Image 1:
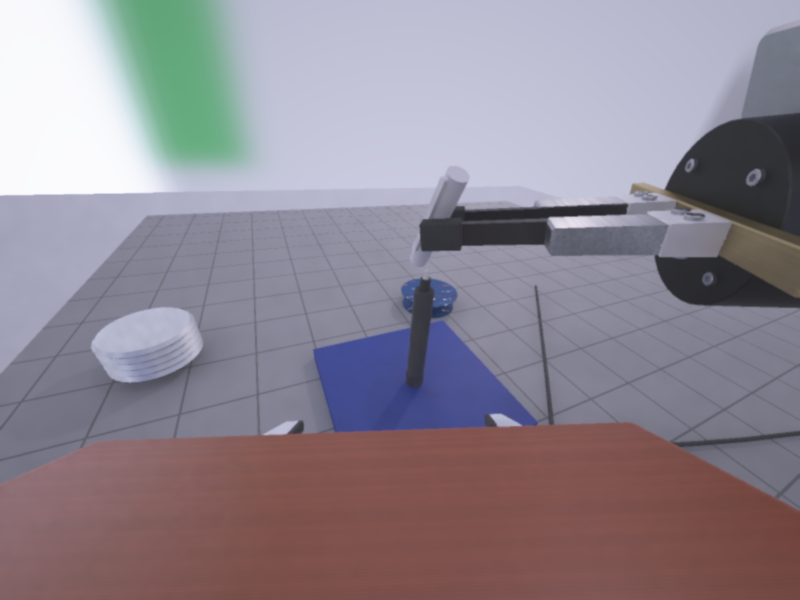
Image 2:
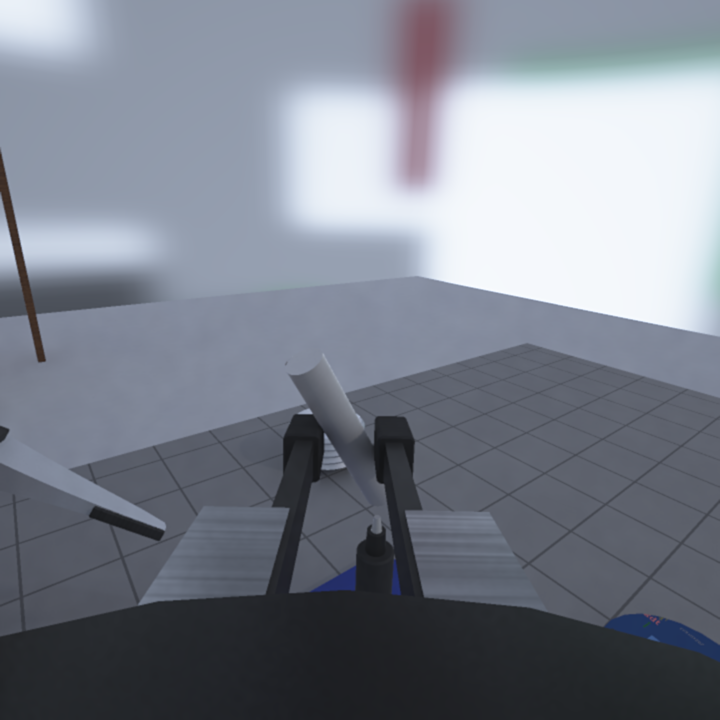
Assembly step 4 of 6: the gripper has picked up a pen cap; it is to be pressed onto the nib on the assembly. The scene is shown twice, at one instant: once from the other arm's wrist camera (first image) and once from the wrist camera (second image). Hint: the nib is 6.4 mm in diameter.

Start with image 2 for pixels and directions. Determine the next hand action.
Tilt the pen cap's top 21° to the right and 20° away from the viewer, pivoting on its lower end. Shift the pen cap 0.8 mm to the left and 5.4 mm toward the viewer. Then slide it straight on.
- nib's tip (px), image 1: (426,270)
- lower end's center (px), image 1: (418,260)
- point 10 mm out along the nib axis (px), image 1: (428,253)
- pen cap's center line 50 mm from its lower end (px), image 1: (453,183)
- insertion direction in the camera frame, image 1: [-0.07, 0.85, 0.53]
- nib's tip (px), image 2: (377,516)
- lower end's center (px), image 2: (381,492)
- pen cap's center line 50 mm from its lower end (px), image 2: (312,374)
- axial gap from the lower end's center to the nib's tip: 4.7 mm
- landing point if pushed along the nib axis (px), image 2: (380,505)
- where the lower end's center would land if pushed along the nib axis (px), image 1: (417,268)
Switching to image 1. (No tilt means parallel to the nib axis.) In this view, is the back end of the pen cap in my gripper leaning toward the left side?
No
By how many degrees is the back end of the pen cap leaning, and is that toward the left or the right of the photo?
13°, toward the right.
